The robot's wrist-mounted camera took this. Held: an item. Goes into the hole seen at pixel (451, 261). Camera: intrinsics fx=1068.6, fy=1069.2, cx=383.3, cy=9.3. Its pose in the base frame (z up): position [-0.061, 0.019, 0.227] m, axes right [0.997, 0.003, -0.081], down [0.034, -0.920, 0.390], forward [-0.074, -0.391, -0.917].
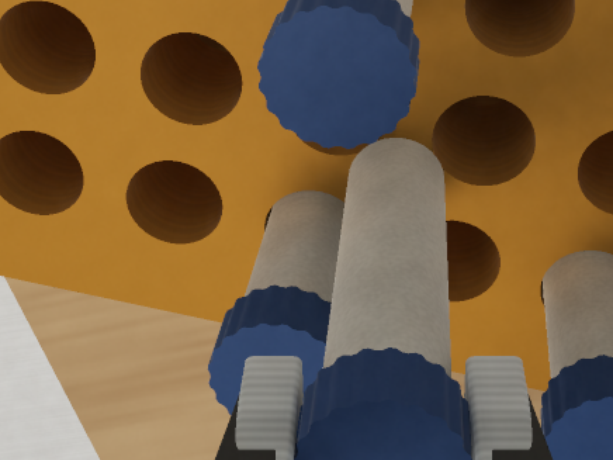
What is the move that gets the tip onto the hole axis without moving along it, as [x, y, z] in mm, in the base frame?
[9.4, -17.1, 0.0]

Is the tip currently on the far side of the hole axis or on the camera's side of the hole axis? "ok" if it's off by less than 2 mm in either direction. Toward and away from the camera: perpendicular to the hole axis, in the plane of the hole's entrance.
camera's side

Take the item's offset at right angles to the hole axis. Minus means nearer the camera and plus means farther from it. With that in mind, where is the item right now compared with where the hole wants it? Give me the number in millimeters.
-16.6 mm

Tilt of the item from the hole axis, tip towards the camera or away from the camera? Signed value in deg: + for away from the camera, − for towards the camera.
+2.5

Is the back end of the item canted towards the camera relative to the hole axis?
yes

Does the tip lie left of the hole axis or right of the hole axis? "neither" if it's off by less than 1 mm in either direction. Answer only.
left

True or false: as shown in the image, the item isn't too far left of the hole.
False

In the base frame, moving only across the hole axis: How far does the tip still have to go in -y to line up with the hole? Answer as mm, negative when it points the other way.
+17.1

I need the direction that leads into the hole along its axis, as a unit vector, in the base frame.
[0.00, 0.00, -1.00]

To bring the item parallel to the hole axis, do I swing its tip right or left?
right

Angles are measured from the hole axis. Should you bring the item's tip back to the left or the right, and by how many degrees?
The right, 2.5°
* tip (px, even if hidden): (396, 177)
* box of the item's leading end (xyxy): [353, 139, 439, 214]
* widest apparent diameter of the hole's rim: 98 px
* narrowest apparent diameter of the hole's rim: 81 px
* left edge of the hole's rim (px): (402, 257)
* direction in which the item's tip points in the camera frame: [0.03, -0.35, 0.94]
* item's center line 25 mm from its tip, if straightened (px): (384, 271)
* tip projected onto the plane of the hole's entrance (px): (397, 172)
